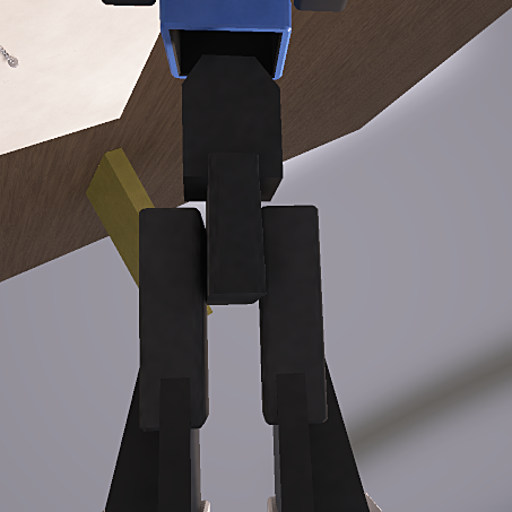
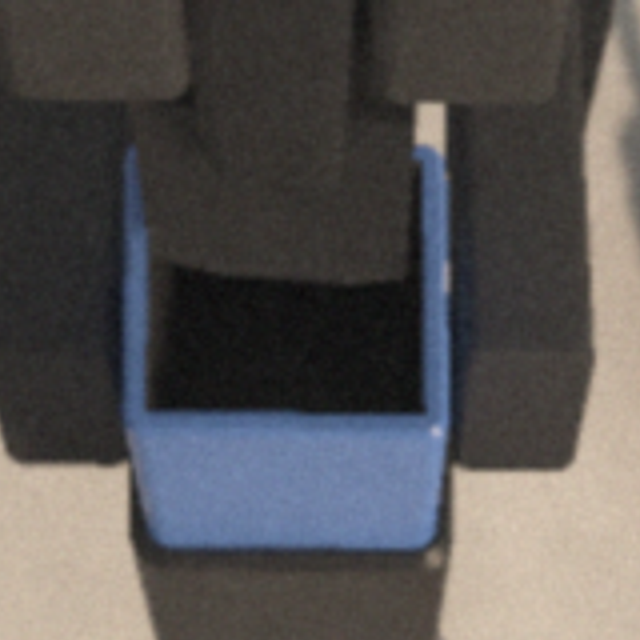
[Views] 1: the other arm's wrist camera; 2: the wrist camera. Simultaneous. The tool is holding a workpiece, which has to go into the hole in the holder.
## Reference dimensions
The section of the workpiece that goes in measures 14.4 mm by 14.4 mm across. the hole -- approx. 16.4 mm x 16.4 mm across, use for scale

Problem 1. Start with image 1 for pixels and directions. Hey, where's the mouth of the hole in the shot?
(226, 55)
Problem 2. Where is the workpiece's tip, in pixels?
(227, 67)
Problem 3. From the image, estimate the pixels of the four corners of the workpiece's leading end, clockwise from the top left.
(202, 54), (254, 56), (249, 80), (201, 78)
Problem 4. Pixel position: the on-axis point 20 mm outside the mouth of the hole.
(228, 175)
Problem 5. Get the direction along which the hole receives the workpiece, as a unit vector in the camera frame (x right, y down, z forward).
[-0.02, -1.00, 0.07]
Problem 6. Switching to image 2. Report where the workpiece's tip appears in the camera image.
(287, 218)
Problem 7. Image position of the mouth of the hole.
(286, 283)
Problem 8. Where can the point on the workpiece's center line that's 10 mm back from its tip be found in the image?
(285, 114)
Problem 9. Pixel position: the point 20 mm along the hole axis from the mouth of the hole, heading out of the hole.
(278, 92)
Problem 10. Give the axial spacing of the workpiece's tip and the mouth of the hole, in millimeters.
3.2
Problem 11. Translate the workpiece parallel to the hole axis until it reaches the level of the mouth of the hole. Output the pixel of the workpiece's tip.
(288, 245)
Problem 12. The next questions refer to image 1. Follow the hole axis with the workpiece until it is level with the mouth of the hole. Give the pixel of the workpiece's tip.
(227, 48)
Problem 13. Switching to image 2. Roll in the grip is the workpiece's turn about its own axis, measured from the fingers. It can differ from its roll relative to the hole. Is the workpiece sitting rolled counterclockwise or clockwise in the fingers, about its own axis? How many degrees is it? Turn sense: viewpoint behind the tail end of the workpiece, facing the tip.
5° clockwise
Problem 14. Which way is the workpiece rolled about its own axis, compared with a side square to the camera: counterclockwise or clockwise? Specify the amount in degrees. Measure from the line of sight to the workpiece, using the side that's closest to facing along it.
5° clockwise
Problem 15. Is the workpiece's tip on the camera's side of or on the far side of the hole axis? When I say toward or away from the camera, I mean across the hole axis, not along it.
Far side
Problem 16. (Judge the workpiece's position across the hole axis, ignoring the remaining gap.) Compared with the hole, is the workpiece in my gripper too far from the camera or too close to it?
It's too far from the camera.
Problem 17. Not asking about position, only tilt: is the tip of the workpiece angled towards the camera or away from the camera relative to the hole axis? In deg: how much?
3° towards
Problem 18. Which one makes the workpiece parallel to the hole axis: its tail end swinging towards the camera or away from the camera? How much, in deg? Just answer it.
3° towards
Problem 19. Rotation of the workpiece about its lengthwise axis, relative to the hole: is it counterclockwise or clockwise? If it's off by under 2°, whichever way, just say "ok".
Clockwise
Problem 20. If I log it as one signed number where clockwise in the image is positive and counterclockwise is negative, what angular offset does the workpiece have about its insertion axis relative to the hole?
4°
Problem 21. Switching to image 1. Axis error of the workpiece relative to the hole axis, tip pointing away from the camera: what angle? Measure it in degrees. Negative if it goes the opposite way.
3
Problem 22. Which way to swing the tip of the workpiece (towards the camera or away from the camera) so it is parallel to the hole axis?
Towards
